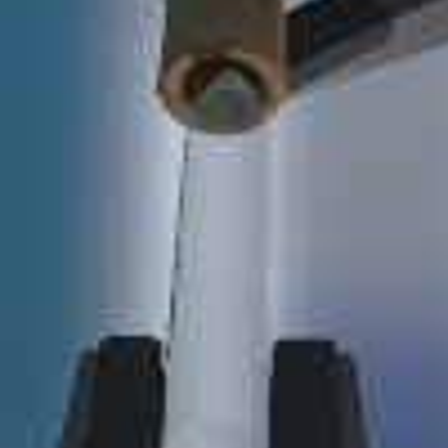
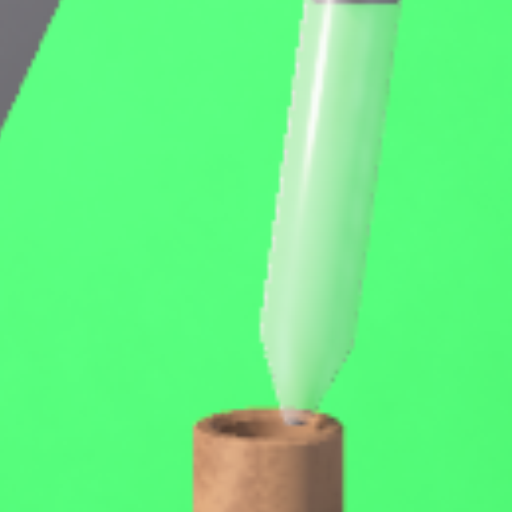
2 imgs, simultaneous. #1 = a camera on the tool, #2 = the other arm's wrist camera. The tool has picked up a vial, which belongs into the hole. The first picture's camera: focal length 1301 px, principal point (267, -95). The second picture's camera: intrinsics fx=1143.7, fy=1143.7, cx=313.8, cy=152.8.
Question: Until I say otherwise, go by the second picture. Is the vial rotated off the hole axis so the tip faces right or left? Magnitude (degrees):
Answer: Left, 8 degrees
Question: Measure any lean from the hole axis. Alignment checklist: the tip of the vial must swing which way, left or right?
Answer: right
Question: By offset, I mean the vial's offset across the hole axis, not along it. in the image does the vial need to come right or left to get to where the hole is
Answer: left
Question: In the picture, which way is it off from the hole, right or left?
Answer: right
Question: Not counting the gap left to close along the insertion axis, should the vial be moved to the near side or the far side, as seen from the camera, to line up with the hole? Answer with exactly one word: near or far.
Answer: far
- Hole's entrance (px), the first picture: (221, 93)
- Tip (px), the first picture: (230, 78)
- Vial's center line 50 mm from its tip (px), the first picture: (215, 440)
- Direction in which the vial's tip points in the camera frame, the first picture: [0.00, -0.47, 0.88]
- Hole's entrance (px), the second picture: (268, 423)
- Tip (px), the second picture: (295, 422)
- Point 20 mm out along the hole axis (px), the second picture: (268, 221)
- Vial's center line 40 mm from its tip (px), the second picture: (350, 17)
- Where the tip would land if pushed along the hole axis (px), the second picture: (295, 426)
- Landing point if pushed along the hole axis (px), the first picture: (230, 76)
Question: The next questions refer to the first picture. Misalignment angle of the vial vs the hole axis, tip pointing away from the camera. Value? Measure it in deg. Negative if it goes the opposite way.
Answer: +8
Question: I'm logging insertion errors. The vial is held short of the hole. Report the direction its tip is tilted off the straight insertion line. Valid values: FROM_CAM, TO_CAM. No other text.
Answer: FROM_CAM
